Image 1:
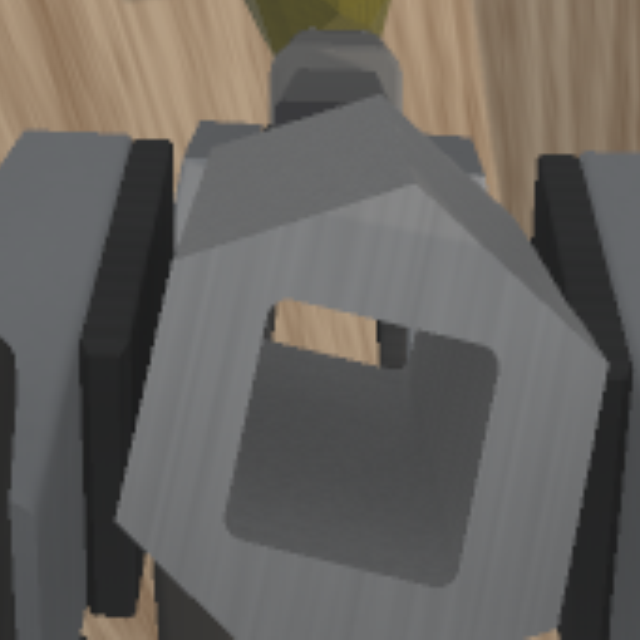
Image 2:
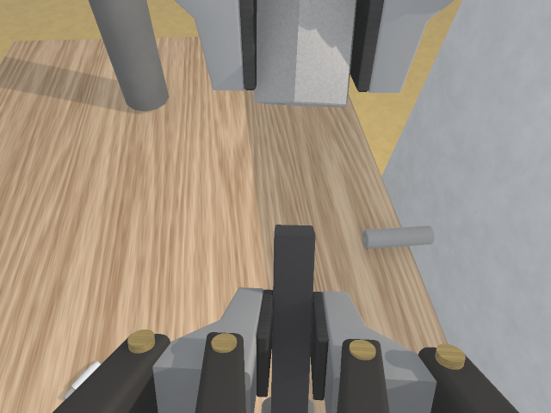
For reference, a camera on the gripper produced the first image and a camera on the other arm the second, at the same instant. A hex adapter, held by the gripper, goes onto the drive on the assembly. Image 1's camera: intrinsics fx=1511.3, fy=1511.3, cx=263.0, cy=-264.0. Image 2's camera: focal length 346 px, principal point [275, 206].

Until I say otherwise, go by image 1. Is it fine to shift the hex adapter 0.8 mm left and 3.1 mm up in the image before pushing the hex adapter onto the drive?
Not yet. Swing the hex adapter's tail end 4 degrees up in the image, pivoting on its leading end. Turn it 11 degrees counterclockwise, as seen from its tail end. Then make that move, and guide it straight on.
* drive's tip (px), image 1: [332, 163]
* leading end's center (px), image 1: [343, 270]
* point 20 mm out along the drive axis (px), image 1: [331, 197]
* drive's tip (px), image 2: [294, 229]
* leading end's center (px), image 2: [302, 104]
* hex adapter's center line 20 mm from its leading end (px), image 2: [308, 1]
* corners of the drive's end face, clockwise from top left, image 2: [275, 224], [312, 225], [315, 235], [273, 234]
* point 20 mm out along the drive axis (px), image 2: [296, 145]
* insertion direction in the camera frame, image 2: [-0.02, 0.98, 0.19]
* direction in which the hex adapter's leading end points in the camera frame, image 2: [-0.04, 0.96, 0.26]
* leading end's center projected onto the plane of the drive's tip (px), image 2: [298, 233]
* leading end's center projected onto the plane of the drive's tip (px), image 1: [342, 204]
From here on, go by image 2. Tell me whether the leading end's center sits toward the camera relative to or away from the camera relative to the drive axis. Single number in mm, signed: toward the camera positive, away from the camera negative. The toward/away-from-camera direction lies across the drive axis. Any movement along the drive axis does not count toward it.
3.1
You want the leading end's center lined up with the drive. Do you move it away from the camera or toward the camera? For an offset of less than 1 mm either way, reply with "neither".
away
